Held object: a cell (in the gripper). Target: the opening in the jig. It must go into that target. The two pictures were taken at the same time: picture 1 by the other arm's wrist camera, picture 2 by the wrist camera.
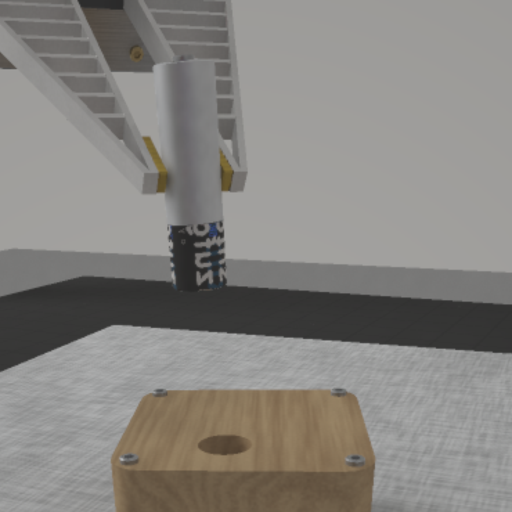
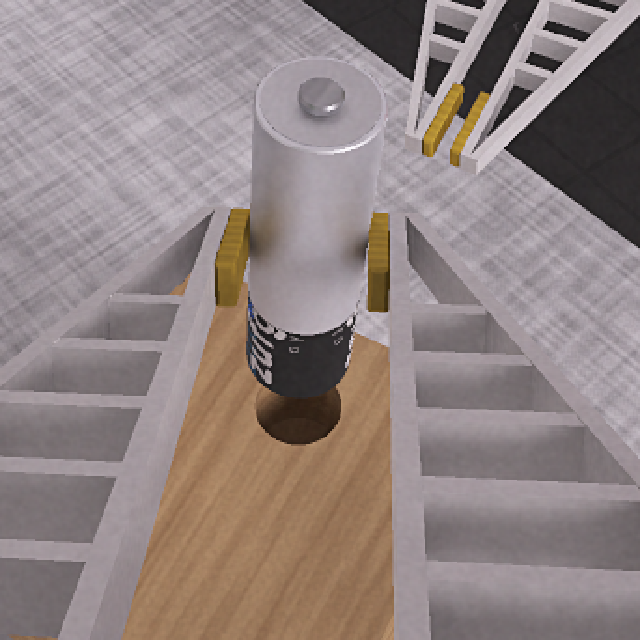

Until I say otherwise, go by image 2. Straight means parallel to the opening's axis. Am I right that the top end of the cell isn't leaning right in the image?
No
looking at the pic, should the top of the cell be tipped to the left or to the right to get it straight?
left
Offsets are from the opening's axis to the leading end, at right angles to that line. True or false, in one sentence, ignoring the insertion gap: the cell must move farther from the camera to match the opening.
True, it must move farther from the camera.
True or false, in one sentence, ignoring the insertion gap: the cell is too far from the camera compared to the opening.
False, it is not too far from the camera.
